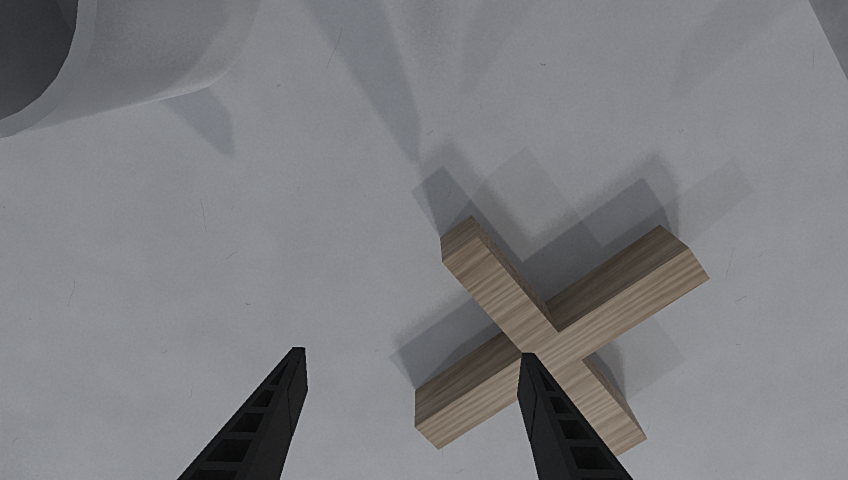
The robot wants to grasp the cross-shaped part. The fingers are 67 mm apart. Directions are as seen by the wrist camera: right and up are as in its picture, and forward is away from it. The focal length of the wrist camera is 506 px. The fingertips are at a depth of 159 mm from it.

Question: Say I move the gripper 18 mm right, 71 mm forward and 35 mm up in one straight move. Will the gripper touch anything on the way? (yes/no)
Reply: yes

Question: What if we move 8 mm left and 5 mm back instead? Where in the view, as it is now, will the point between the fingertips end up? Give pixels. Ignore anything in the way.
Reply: [385, 375]
